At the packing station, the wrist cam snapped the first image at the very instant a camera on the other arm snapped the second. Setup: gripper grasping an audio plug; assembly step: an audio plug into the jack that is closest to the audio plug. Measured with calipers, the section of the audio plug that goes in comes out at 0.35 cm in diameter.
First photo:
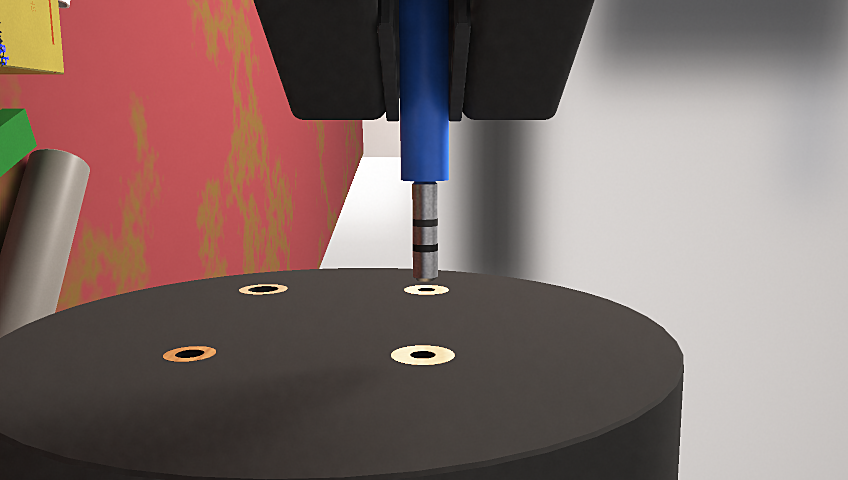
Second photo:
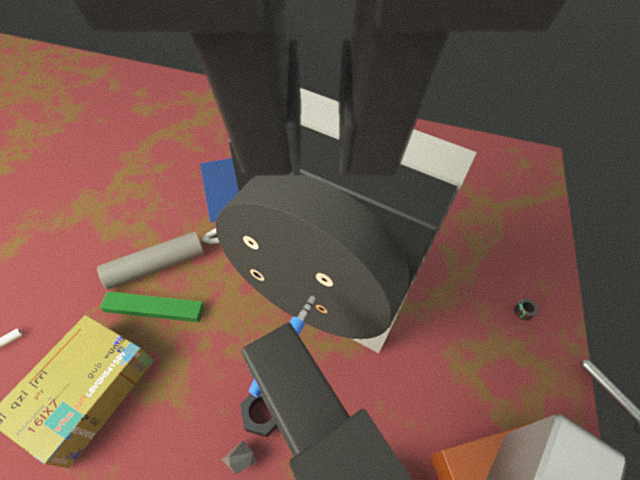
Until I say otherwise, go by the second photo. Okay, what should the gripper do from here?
It's lined up and straight, so slide it straight in.
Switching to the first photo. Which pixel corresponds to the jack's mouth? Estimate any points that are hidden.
(422,355)
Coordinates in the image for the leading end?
(425,279)
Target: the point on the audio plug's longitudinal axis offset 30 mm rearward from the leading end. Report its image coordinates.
(424,60)
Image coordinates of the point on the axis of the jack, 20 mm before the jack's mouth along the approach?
(422,216)
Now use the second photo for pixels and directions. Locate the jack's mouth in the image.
(324,279)
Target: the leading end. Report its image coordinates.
(314,297)
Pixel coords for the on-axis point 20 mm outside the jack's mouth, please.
(303,312)
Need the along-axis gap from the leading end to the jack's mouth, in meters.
0.0110 m
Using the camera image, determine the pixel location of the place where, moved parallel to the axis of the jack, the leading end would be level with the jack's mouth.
(325,279)
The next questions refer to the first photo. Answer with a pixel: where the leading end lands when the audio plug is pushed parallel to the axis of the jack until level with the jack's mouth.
(425,355)
